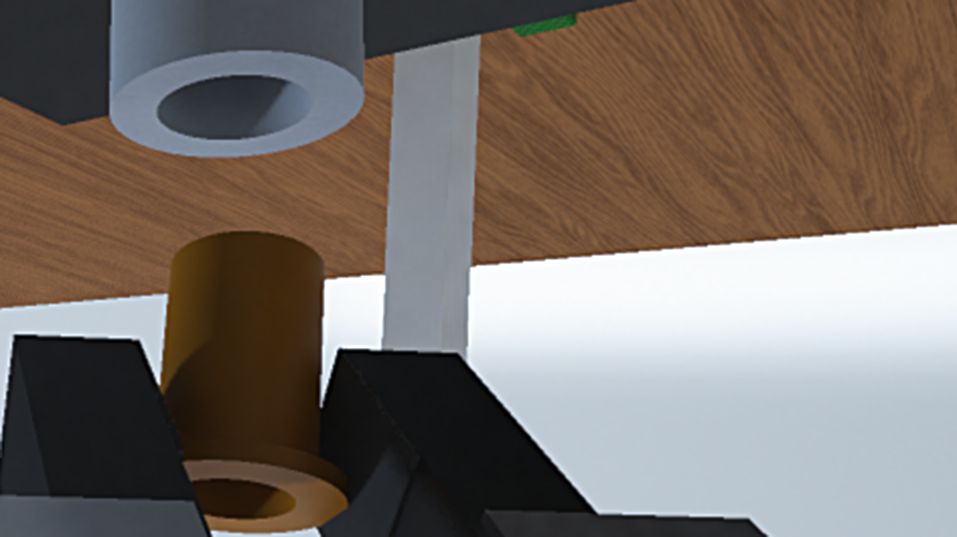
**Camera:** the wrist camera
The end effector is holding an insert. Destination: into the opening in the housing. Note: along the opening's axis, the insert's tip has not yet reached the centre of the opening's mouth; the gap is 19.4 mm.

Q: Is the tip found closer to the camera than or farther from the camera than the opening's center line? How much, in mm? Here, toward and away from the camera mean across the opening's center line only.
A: 4 mm closer
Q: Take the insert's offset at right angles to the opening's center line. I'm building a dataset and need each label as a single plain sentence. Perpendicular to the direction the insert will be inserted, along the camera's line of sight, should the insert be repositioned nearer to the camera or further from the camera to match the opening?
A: It should be repositioned further from the camera.
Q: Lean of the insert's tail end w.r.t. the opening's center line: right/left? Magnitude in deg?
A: 3° left
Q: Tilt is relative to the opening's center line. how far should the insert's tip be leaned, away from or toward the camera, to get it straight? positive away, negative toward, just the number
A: -13°
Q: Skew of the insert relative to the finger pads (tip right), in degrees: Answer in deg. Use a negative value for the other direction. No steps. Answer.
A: 8
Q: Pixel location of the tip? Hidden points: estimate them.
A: (246, 270)
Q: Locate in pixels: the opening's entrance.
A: (233, 109)
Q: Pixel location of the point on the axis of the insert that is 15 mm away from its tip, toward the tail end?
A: (238, 404)
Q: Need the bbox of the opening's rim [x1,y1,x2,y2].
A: [157, 74, 313, 140]
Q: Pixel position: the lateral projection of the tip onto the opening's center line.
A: (233, 281)
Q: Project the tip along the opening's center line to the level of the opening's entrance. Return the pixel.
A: (246, 92)
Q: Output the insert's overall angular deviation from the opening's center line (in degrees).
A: 13
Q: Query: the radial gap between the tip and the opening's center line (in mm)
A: 4
